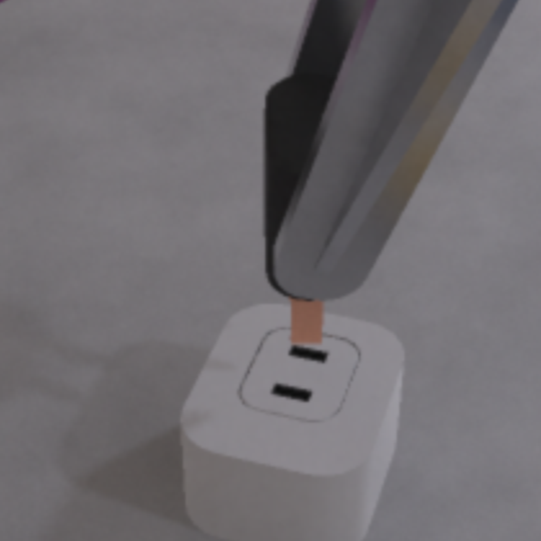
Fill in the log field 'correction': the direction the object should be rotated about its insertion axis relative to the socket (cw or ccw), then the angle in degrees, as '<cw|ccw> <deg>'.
cw 19

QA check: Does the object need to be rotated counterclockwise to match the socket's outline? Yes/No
No

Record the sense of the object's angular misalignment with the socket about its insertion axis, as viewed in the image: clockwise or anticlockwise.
anticlockwise

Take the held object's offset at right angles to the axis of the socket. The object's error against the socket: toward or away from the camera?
Toward

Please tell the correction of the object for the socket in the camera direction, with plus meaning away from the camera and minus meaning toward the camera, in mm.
+1.6 mm

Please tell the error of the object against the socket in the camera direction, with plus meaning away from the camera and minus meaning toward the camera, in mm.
-1.6 mm

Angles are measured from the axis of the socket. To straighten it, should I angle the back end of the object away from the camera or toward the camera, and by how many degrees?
Away from the camera, 4 degrees

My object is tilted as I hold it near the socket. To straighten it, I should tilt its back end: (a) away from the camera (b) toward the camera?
a
